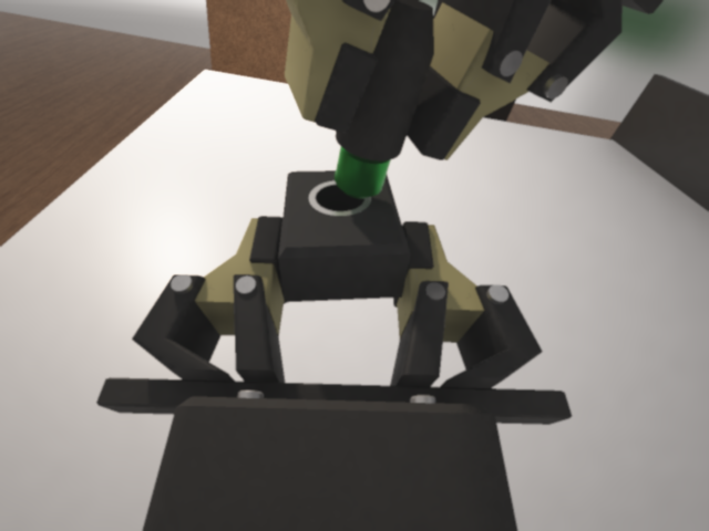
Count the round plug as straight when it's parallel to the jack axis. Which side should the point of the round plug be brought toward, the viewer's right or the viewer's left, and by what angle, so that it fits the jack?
The viewer's right, 10.2°
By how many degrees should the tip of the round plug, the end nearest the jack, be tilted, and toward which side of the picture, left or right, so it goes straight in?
10.2° to the right
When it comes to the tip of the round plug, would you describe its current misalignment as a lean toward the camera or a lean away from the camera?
Away
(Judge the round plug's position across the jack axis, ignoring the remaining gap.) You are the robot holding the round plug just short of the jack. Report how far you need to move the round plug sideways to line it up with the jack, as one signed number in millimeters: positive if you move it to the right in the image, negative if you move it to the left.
-5 mm
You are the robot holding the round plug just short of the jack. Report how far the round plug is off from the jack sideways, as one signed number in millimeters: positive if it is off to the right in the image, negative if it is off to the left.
+5 mm
